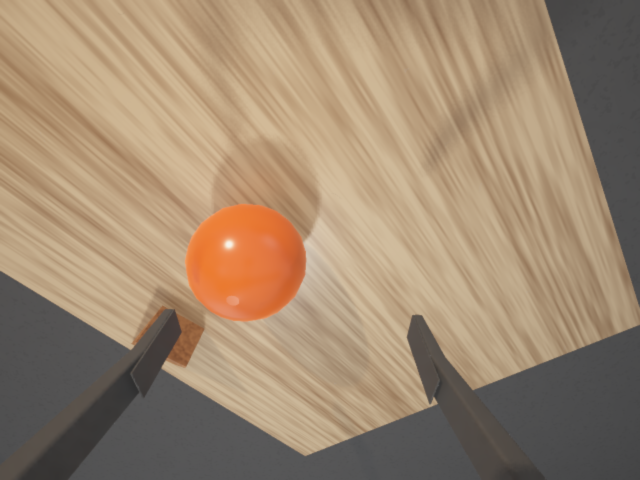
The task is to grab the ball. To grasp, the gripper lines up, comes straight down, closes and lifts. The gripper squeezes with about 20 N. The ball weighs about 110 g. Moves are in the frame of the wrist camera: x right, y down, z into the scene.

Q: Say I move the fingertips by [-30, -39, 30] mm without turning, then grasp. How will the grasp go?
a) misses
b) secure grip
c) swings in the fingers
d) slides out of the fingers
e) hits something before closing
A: b

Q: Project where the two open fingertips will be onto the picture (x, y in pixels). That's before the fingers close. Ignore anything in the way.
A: [152, 236] and [338, 240]

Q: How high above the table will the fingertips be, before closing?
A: 38 mm
